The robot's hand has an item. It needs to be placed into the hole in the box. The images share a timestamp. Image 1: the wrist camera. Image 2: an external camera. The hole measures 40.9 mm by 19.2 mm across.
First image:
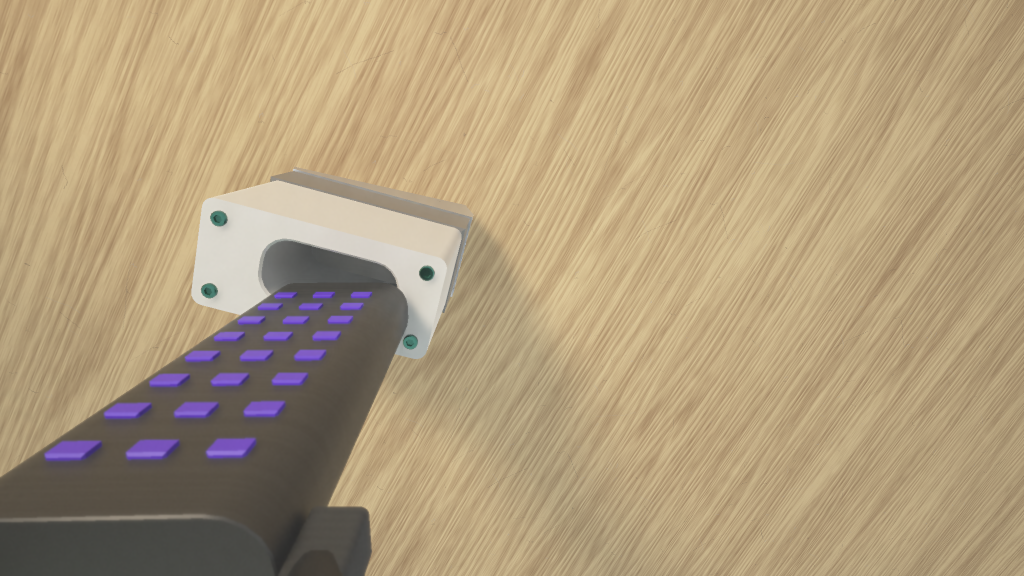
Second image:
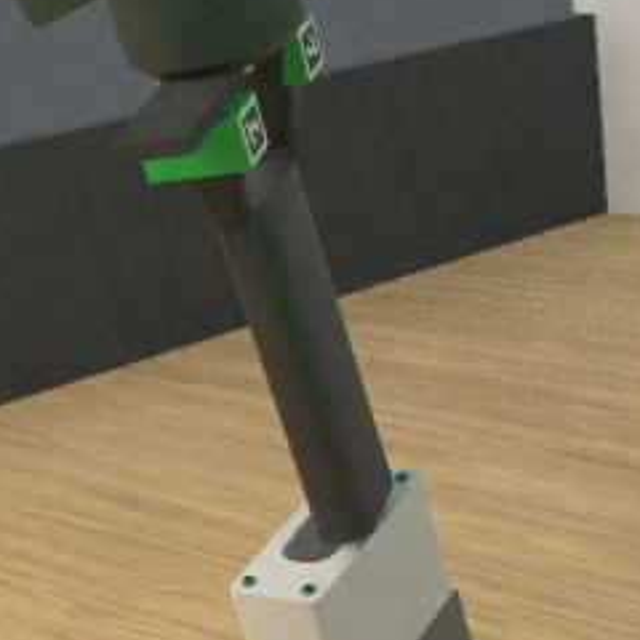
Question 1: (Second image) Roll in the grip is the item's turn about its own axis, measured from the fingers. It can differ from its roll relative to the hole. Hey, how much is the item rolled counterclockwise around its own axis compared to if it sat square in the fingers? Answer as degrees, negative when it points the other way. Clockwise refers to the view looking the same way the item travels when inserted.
0
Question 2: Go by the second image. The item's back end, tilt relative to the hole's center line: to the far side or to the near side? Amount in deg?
far side, 4°
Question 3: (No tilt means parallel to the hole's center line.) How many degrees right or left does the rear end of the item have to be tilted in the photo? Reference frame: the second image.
2° right.
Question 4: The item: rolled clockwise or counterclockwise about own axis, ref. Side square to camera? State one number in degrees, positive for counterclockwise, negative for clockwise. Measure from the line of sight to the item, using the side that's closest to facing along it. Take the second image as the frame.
-24
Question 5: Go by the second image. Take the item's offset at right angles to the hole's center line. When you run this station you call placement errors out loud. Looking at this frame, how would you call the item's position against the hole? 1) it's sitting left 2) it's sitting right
2
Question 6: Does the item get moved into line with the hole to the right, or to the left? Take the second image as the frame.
left
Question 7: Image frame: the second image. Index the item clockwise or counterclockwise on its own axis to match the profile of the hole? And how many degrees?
clockwise, 15°
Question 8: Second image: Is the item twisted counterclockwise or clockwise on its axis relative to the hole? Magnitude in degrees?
counterclockwise, 15°
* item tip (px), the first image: [341, 312]
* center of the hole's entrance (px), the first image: [328, 282]
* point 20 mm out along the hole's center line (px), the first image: [305, 303]
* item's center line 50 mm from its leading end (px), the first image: [286, 373]
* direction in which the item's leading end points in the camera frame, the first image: [-0.05, -0.23, 0.97]
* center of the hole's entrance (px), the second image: [331, 523]
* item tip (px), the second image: [357, 510]
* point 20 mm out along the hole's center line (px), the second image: [315, 472]
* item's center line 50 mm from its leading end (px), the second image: [313, 375]
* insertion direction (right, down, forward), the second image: [0.27, 0.84, 0.46]
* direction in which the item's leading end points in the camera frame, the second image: [0.30, 0.87, 0.40]
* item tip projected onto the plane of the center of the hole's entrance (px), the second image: [358, 515]
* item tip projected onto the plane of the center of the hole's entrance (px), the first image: [343, 310]
